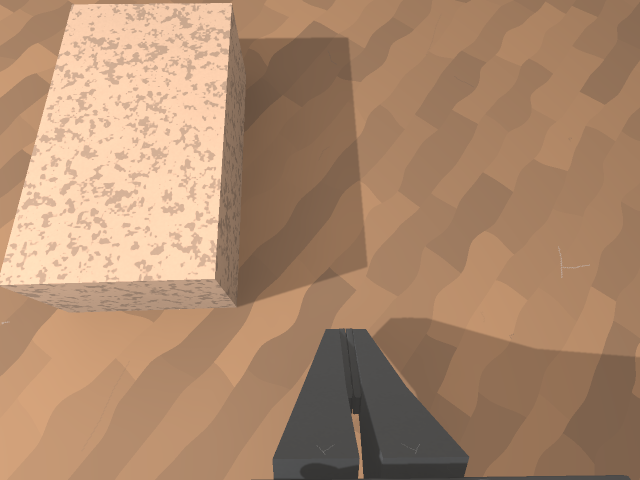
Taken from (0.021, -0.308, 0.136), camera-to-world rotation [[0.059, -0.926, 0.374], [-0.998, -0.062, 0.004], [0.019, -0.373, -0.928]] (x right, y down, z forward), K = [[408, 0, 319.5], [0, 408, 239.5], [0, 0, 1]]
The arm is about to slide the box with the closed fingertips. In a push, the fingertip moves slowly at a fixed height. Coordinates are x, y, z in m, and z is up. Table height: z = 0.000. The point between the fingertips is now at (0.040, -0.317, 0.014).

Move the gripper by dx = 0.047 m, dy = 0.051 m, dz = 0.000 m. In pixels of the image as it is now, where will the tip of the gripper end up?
(201, 187)

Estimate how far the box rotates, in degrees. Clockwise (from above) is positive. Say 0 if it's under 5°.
20

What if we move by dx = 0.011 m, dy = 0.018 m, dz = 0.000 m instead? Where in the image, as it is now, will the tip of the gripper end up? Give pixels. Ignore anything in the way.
(286, 296)
